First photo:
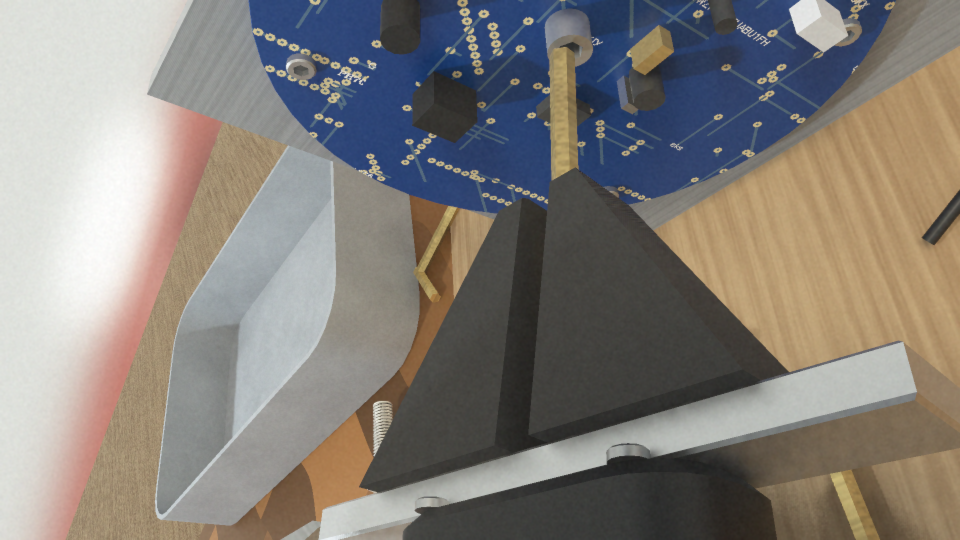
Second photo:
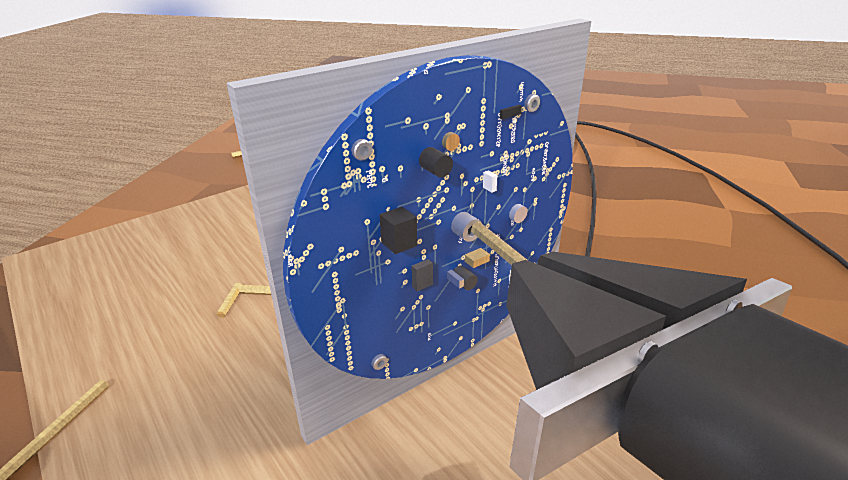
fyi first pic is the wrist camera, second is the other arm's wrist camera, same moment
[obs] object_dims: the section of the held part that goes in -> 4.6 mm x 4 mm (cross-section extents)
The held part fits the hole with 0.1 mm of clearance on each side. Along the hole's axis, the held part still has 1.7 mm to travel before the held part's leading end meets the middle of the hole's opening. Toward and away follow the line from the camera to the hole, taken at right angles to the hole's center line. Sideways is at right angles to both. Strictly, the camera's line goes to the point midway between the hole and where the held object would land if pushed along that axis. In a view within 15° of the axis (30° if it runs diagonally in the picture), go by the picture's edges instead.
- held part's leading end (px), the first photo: (561, 53)
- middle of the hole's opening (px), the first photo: (570, 51)
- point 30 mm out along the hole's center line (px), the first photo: (586, 186)
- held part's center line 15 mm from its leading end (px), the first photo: (563, 123)
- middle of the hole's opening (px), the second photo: (472, 230)
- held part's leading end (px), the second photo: (476, 227)
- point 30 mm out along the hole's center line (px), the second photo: (535, 272)
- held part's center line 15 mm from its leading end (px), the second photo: (502, 248)
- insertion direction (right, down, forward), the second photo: [-0.57, -0.44, 0.70]
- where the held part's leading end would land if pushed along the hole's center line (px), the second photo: (472, 225)
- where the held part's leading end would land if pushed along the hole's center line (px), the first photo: (561, 46)

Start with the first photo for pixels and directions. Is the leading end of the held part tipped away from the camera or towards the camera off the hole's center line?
towards

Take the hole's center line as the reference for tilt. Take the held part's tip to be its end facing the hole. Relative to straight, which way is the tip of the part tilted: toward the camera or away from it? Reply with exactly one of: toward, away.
toward

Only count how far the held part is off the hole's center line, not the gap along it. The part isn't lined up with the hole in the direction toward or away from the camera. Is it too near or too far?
Too near

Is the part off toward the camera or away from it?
toward

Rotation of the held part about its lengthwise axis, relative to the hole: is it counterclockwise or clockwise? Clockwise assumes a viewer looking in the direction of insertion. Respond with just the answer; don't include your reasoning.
clockwise

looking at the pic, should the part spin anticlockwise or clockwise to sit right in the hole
anticlockwise

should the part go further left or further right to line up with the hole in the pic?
further right

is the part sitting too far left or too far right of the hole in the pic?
too far left

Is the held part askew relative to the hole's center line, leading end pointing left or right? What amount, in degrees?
4 deg right

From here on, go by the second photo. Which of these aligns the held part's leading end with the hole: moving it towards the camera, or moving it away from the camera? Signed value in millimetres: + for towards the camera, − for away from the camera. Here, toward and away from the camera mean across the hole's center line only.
-1.5

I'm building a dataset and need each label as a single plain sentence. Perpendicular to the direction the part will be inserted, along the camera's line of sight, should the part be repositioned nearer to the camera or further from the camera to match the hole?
It should be repositioned further from the camera.
